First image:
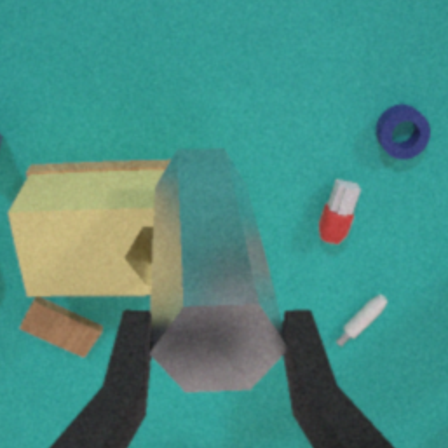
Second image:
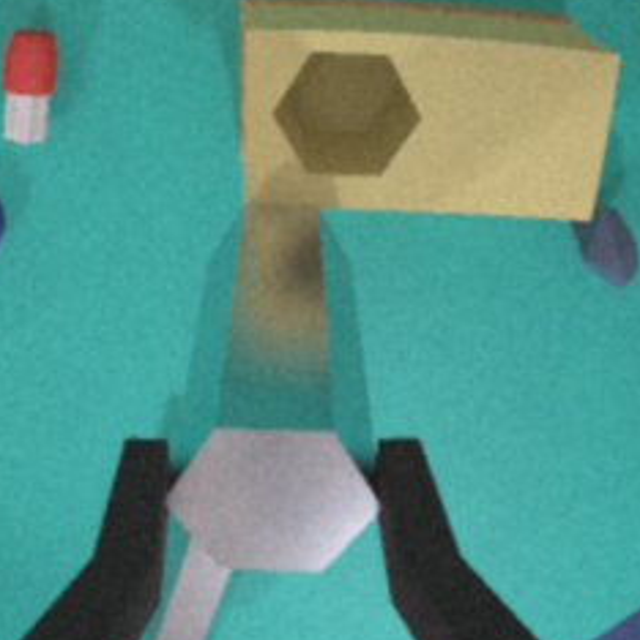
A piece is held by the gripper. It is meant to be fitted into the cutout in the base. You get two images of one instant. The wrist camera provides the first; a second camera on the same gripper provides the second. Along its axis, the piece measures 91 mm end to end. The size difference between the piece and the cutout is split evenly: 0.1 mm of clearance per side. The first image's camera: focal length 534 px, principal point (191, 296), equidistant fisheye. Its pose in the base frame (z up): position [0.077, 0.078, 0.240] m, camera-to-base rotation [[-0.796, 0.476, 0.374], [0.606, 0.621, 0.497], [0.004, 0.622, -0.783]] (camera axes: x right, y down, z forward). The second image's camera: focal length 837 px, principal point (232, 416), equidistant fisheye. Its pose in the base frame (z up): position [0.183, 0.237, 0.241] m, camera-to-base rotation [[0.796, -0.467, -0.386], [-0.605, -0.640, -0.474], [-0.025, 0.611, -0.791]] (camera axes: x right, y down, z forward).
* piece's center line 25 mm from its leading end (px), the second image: (278, 308)

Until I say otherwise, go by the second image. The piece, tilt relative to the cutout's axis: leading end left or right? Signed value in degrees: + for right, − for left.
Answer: 2

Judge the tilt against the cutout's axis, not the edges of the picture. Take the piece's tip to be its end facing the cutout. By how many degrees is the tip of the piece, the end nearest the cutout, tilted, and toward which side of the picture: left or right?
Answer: 2° to the right
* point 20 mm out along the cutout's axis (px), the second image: (356, 141)
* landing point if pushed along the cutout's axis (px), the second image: (279, 252)
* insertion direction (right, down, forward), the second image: [0.03, -0.61, 0.79]
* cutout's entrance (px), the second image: (347, 115)

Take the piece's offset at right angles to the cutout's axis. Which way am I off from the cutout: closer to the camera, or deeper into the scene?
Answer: Deeper into the scene.

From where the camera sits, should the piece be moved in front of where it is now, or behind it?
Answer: in front
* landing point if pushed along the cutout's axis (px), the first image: (200, 179)
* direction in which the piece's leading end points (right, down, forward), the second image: [0.06, -0.60, 0.80]
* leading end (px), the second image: (280, 260)
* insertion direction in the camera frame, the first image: [0.00, -0.62, 0.78]
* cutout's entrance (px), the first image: (165, 257)
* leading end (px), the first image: (200, 184)
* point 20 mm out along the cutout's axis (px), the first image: (163, 284)
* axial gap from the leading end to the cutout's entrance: 4.7 mm

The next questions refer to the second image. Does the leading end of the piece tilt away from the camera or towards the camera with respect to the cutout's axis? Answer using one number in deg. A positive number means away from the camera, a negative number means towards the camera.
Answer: 1

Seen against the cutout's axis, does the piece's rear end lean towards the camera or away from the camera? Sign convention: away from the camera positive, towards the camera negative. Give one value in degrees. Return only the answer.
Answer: -1
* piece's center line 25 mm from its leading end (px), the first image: (204, 217)
